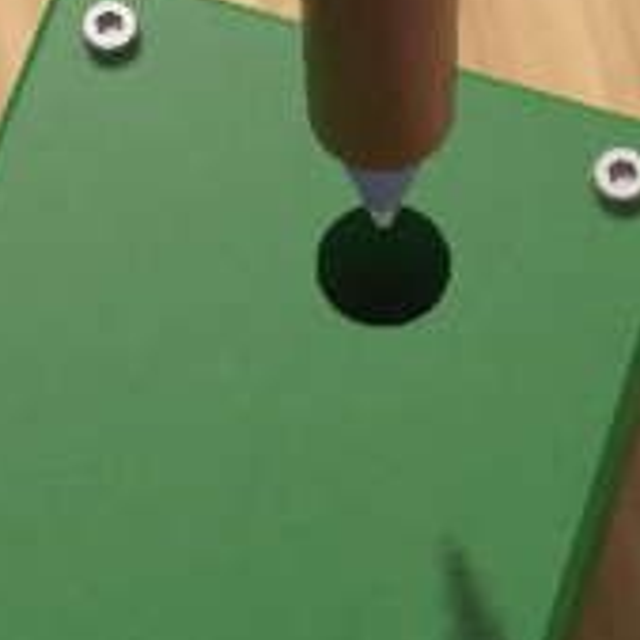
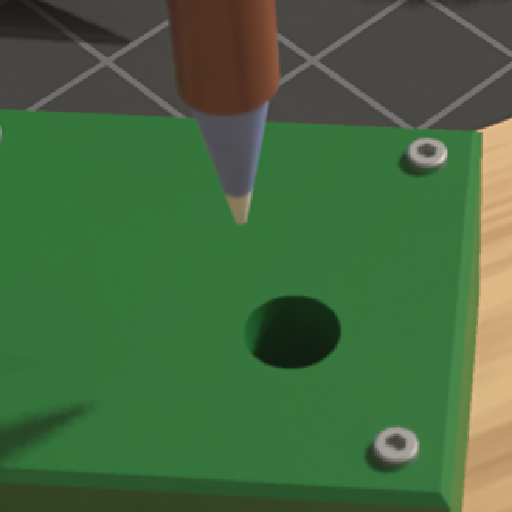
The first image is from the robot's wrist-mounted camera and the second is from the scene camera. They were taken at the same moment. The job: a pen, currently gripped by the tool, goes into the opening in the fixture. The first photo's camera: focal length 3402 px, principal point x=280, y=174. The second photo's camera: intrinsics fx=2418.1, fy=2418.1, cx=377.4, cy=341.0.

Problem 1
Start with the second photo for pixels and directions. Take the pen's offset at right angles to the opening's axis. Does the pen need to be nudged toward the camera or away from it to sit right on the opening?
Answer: Away from it
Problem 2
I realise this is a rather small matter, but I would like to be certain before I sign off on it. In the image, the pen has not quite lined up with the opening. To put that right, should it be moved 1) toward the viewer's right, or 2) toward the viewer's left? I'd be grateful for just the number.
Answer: 1
